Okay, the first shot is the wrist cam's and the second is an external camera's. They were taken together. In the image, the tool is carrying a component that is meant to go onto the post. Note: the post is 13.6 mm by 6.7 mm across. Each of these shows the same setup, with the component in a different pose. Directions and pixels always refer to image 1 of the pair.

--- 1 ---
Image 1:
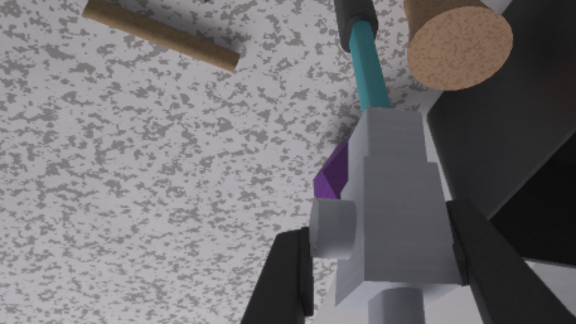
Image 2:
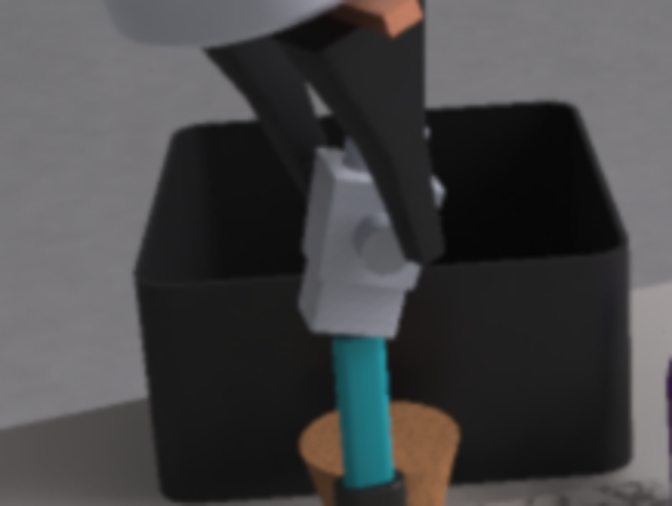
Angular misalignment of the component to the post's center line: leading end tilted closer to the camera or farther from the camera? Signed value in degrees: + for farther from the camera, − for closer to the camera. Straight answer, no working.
-13.3
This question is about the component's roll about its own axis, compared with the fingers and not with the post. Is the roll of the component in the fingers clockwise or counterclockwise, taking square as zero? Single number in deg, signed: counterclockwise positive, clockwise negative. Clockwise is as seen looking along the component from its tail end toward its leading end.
-19.0
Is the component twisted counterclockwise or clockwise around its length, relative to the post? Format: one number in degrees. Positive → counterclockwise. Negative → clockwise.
-1.7
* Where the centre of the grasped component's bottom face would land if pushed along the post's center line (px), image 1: [381, 117]

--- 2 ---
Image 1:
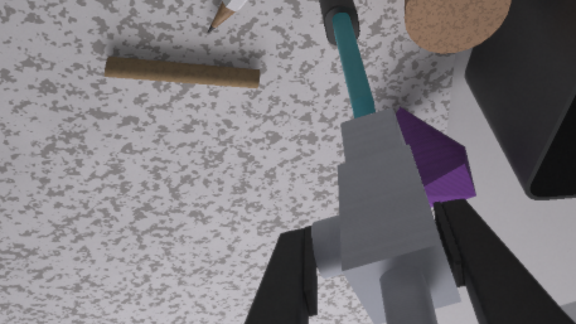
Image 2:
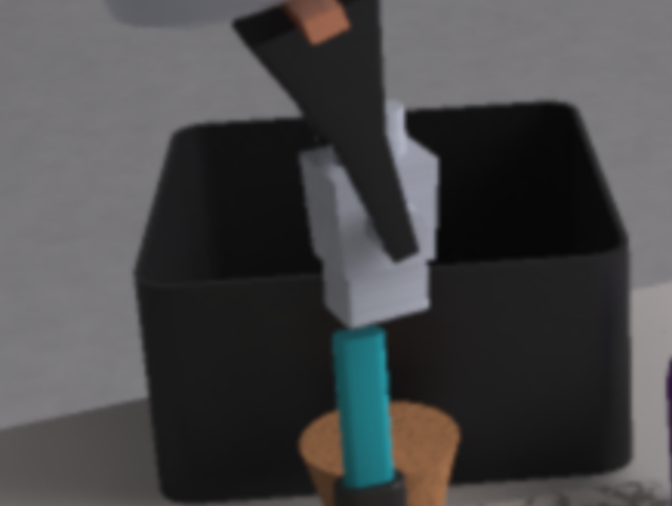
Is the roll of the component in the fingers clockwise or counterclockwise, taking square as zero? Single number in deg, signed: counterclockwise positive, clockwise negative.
9.1
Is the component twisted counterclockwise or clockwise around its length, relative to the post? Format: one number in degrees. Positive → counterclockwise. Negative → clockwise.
9.1
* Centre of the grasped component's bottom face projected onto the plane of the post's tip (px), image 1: [371, 124]

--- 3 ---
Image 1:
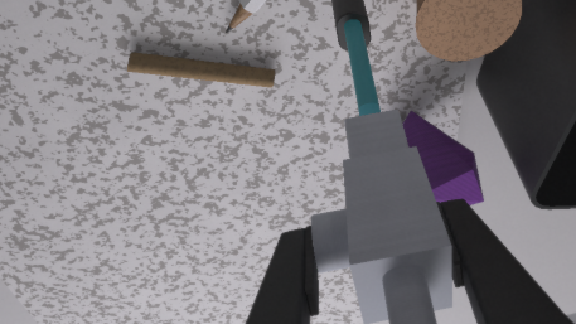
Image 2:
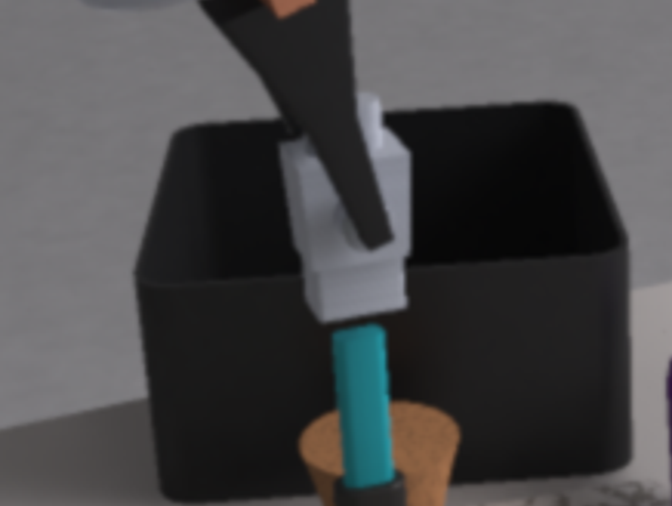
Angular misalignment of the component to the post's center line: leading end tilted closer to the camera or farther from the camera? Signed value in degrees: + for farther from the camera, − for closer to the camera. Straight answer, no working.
0.0
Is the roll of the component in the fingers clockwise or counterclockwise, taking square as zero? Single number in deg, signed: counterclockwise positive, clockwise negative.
0.0
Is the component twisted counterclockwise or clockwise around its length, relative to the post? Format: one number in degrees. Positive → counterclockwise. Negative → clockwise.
0.0
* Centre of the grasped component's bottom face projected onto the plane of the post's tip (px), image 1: [370, 117]

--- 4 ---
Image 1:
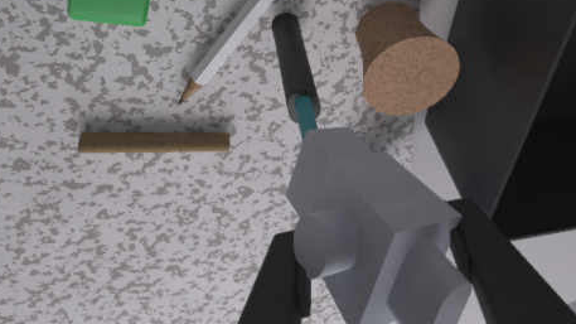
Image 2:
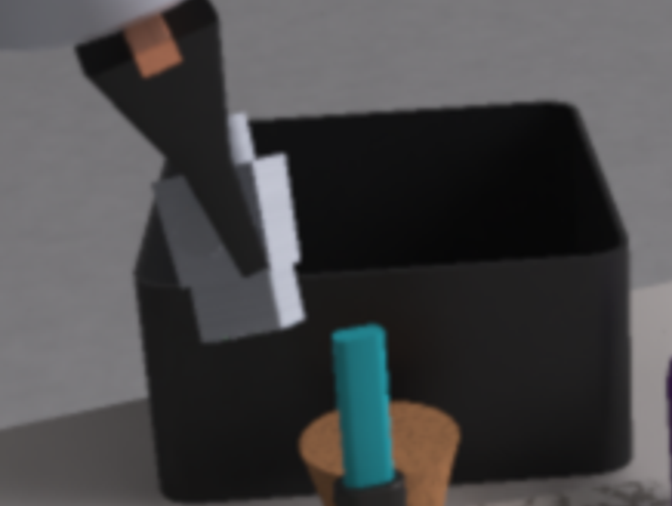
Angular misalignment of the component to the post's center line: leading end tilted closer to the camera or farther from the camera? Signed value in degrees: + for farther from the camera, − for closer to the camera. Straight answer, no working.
3.9
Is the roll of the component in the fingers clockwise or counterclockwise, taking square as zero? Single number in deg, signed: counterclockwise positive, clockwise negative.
-30.4
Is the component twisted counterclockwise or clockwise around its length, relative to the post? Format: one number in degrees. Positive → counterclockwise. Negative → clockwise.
-31.5
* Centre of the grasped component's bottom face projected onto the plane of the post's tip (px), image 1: [314, 146]

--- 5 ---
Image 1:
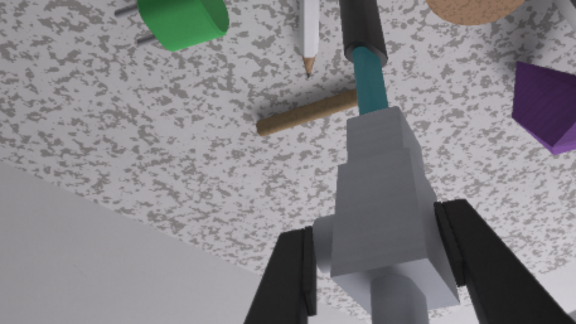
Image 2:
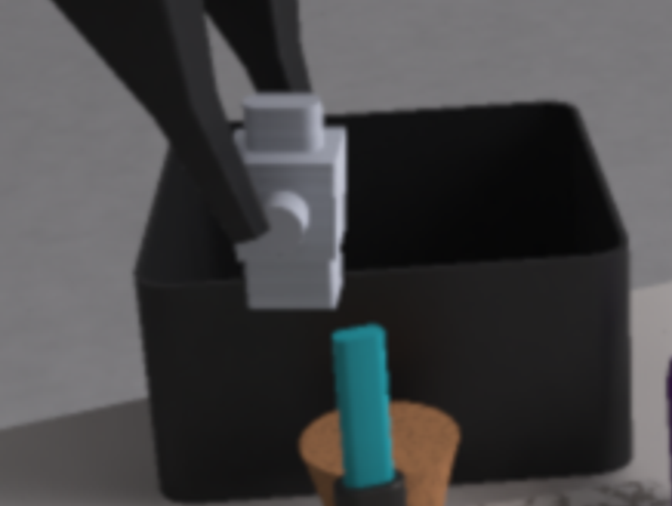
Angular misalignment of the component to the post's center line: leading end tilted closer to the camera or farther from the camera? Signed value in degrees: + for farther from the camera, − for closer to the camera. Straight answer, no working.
-2.5
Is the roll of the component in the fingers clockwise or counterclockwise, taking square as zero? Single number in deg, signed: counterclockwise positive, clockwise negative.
15.8
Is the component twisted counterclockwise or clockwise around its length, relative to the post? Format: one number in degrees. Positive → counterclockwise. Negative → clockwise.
-21.6
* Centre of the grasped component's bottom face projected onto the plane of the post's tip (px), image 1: [381, 111]

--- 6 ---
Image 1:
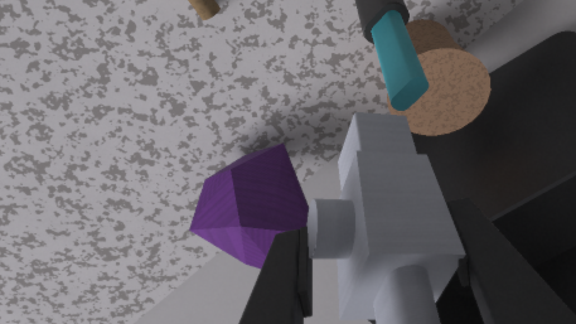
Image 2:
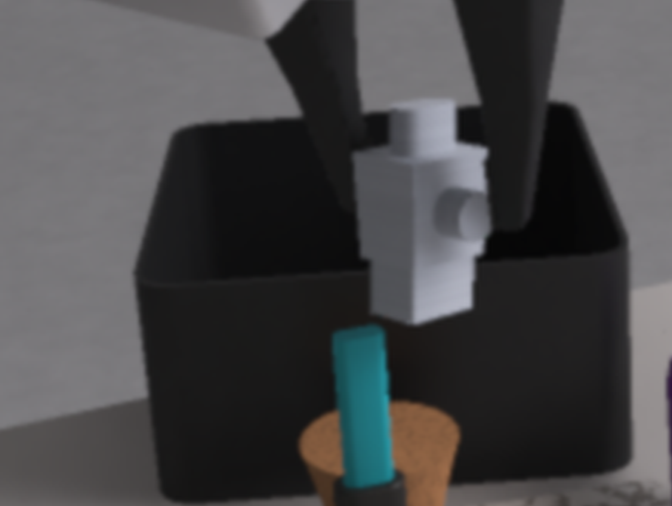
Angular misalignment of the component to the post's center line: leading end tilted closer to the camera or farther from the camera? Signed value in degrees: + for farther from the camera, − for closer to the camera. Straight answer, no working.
-8.5
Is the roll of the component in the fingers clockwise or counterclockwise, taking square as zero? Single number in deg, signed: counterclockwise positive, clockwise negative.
-20.5
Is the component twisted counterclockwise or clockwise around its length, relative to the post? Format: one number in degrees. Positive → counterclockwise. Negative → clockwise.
28.1
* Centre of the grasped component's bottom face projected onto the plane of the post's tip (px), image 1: [369, 132]
